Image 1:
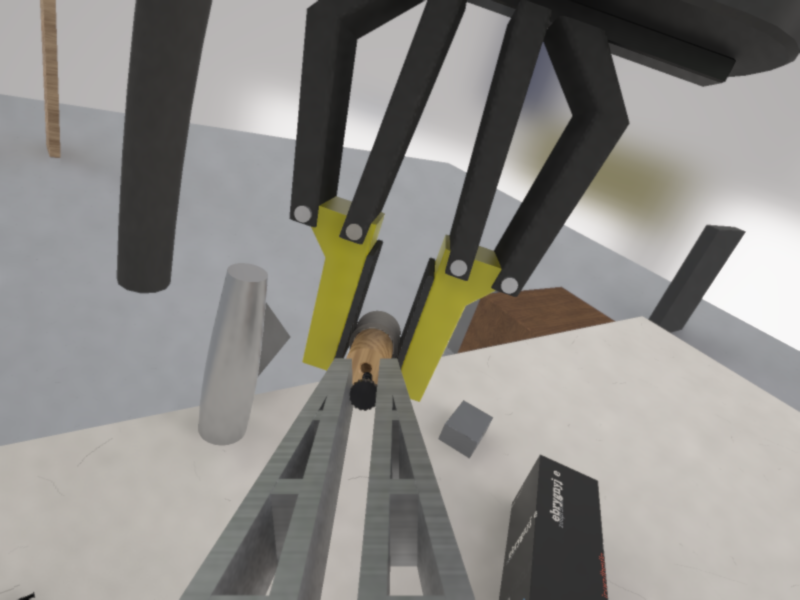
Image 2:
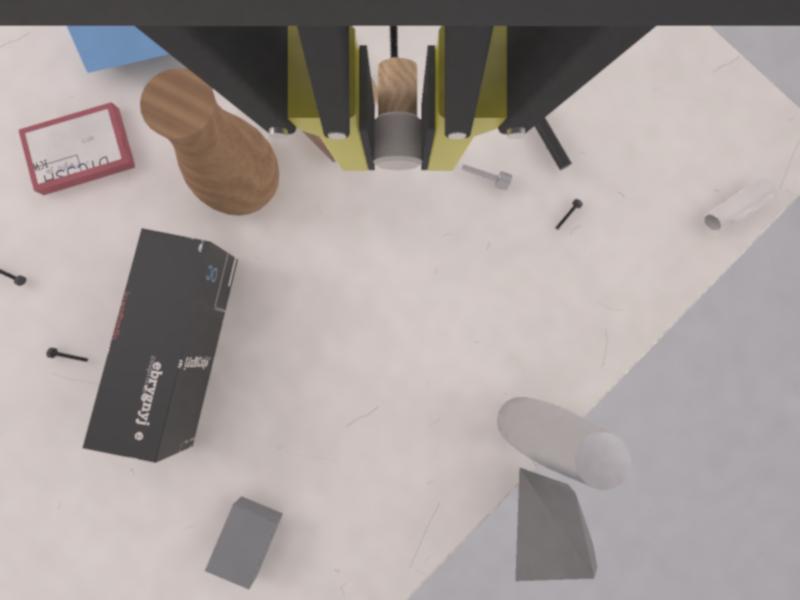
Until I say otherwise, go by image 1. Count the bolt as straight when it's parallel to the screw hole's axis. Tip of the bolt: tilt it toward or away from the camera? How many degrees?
Toward, 16.7°
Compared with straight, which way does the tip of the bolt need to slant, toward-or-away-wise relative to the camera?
Toward the camera
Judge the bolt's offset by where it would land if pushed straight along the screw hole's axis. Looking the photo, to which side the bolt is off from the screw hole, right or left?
Right
